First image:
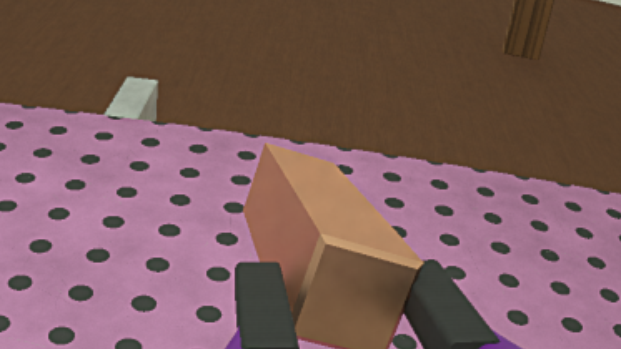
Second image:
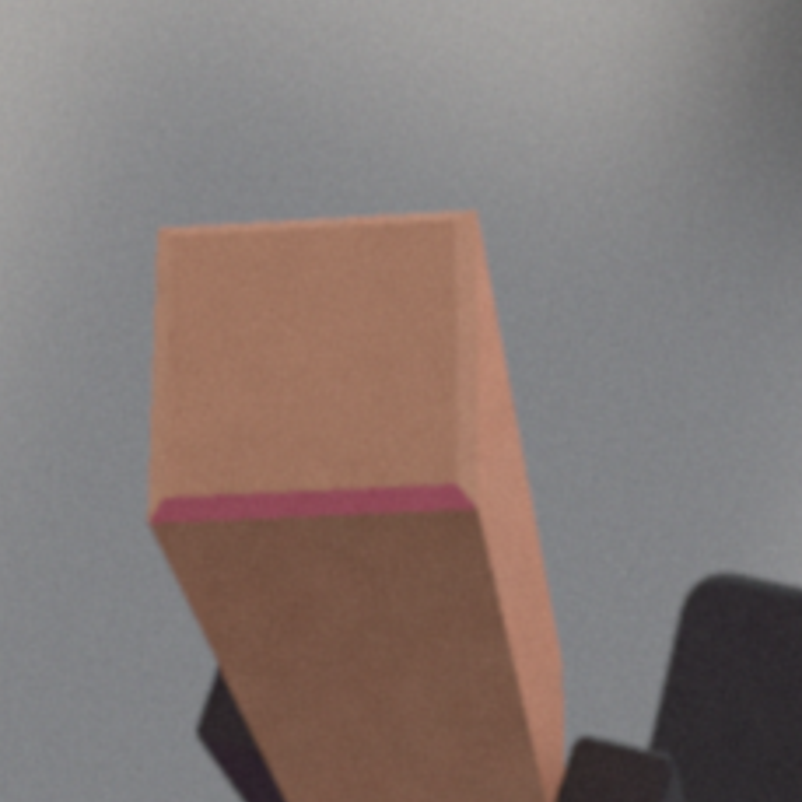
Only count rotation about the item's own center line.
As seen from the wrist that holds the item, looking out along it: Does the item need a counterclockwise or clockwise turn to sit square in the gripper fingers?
counterclockwise
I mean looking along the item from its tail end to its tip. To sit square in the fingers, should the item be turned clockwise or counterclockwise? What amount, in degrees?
counterclockwise, 17 degrees
